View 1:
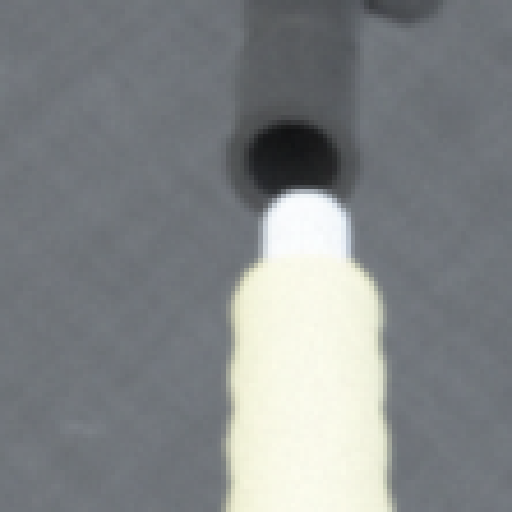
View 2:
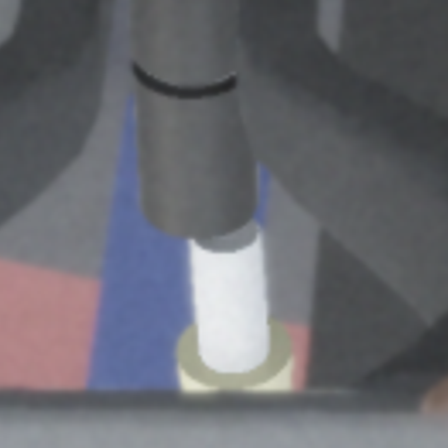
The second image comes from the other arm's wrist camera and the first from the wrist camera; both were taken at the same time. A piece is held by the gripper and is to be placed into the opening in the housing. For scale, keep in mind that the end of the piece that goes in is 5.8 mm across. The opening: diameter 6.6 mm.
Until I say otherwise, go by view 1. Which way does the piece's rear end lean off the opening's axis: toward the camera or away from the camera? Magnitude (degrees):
0 deg

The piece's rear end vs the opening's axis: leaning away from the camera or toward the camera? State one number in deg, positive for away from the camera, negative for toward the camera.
0

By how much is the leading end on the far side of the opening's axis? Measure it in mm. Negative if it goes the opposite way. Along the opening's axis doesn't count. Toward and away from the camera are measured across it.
2.4

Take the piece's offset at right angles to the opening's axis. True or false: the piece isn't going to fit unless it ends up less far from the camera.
True

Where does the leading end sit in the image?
(305, 228)

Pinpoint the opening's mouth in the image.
(292, 163)

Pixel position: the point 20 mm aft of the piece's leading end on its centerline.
(307, 377)

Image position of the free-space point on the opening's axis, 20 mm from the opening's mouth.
(280, 306)

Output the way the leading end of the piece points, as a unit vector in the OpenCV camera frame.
[-0.04, -0.57, 0.82]

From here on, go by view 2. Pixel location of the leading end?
(225, 231)

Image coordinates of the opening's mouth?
(199, 200)

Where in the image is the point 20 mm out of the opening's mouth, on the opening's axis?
(207, 392)

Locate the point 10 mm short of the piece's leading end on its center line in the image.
(232, 328)

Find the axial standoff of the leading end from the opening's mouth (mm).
4.8 mm

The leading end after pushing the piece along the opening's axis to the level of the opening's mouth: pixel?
(223, 183)

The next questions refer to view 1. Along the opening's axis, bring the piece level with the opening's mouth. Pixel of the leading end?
(308, 196)

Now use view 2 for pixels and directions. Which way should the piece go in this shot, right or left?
It should go left.

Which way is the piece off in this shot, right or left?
It's off to the right.
